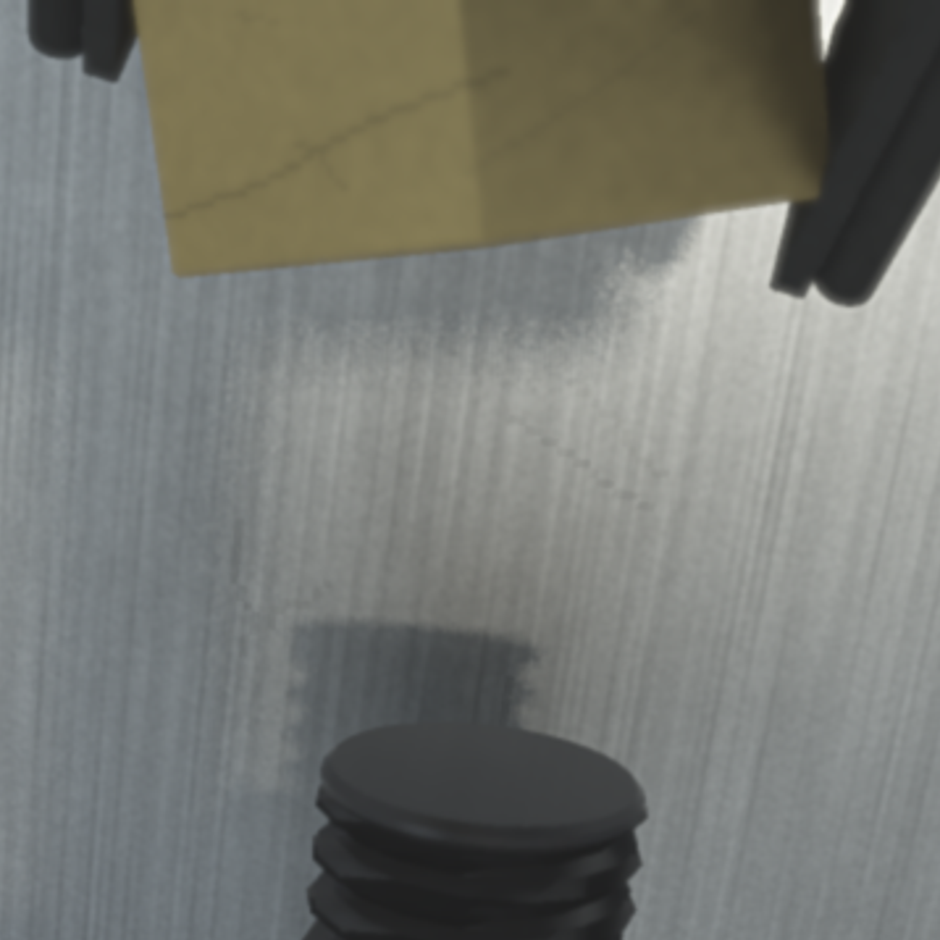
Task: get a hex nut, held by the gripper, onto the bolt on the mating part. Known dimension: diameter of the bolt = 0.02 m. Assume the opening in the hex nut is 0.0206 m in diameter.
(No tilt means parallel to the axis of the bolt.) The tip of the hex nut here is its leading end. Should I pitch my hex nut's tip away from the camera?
Yes.

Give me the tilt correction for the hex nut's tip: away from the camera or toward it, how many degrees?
Away from the camera, 2°

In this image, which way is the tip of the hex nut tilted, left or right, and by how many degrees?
Right, 12 degrees

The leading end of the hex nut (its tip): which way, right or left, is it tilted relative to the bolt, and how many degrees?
Right, 12°

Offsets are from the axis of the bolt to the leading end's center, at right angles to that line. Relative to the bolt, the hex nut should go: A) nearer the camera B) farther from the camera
B

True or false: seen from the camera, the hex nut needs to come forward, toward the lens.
False

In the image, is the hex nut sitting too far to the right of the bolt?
No

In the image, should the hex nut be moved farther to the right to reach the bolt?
Yes
